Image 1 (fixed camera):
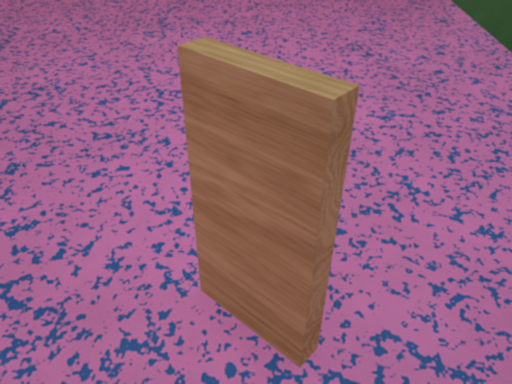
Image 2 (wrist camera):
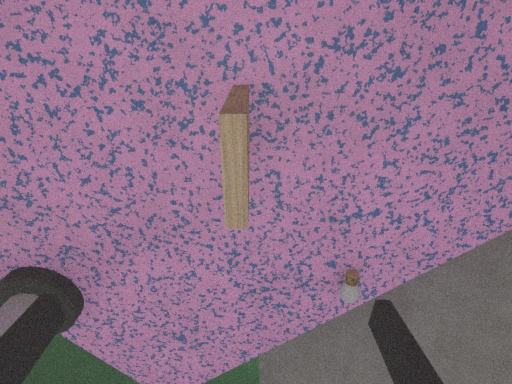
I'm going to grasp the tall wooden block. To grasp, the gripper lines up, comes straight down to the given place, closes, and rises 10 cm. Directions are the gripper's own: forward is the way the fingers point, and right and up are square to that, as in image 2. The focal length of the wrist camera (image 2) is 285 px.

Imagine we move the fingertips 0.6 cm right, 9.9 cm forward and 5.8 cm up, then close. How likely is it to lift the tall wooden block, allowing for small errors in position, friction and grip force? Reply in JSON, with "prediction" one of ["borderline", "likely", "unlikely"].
{"prediction": "borderline"}

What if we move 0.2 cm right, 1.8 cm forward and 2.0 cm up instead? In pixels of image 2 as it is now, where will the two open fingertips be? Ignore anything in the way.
[84, 224] and [371, 231]

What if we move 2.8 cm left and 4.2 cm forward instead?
[54, 231] and [278, 236]

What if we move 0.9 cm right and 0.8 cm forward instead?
[101, 289] and [388, 294]
